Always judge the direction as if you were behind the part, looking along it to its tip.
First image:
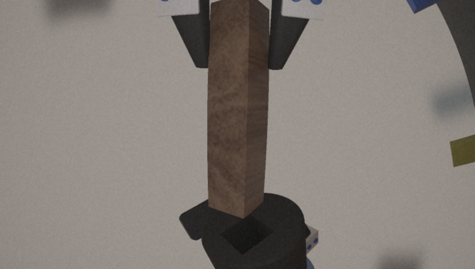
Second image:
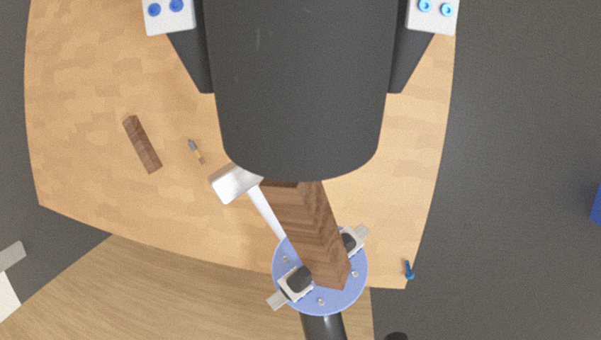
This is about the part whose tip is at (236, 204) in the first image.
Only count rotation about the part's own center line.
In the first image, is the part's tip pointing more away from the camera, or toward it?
away
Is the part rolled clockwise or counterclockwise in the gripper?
clockwise
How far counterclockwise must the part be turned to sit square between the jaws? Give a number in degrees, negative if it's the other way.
31.7
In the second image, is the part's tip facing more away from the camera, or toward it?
toward
